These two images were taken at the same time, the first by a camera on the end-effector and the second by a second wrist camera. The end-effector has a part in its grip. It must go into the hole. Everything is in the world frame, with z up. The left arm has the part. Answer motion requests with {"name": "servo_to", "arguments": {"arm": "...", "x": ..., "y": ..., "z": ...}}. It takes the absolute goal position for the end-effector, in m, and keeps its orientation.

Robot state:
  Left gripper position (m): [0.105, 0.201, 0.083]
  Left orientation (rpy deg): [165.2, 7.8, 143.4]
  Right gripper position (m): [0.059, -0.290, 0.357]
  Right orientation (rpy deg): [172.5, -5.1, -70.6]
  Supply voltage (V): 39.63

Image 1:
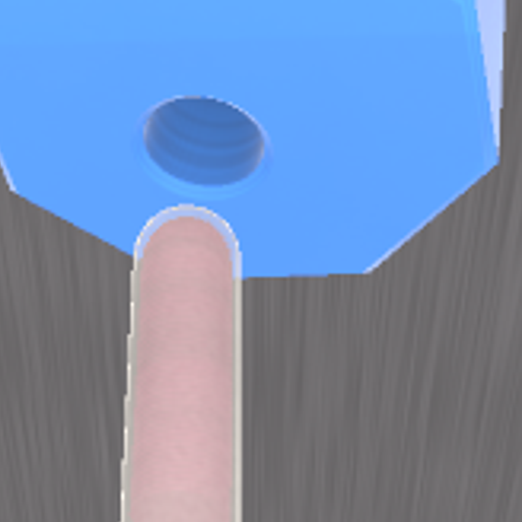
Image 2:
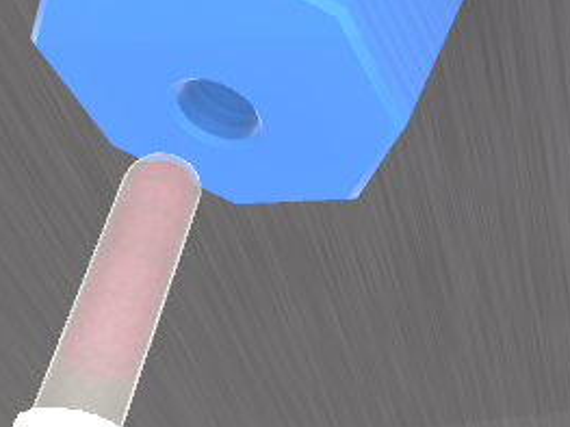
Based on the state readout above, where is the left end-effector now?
[0.105, 0.201, 0.083]
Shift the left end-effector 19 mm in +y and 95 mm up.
{"name": "servo_to", "arguments": {"arm": "left", "x": 0.105, "y": 0.220, "z": 0.178}}
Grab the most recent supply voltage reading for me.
39.63 V
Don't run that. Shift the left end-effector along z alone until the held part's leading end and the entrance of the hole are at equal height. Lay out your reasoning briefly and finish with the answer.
Now at [0.105, 0.201, 0.083]
Move by [0.000, 0.000, -0.011]
x: 0.105 + 0.000 = 0.105
y: 0.201 + 0.000 = 0.201
z: 0.083 - 0.011 = 0.072
=> {"name": "servo_to", "arguments": {"arm": "left", "x": 0.105, "y": 0.201, "z": 0.072}}
